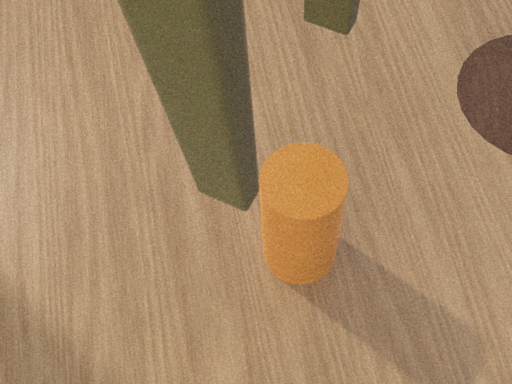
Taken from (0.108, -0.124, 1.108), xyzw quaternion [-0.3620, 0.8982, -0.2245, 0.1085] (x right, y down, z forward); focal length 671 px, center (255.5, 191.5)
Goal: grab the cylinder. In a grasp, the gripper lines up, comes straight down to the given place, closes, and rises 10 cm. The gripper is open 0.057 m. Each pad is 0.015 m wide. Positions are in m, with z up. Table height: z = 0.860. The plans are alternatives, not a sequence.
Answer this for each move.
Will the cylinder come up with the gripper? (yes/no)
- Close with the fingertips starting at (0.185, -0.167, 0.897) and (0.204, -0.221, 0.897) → no
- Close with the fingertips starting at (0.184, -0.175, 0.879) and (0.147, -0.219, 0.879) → no
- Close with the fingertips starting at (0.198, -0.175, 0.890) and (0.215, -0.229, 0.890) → no
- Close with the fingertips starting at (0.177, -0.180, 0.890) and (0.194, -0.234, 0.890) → yes
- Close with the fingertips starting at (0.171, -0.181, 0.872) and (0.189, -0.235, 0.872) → yes
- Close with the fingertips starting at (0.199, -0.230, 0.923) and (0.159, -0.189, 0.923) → no
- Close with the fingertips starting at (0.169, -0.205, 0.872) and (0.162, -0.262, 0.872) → no
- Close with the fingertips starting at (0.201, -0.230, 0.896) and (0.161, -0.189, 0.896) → yes
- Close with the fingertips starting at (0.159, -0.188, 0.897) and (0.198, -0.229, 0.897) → yes
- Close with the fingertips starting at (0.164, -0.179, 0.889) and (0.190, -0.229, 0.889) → yes
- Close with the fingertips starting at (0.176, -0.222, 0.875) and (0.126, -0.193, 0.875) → no
